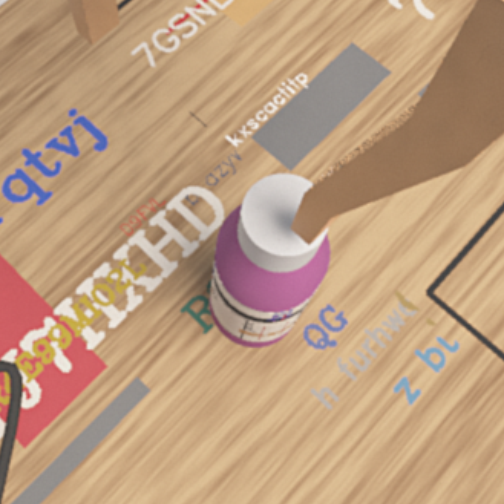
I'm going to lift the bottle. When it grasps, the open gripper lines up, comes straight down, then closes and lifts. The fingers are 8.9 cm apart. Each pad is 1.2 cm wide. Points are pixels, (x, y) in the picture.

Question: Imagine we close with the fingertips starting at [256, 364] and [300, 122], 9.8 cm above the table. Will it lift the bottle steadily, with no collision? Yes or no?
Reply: Yes
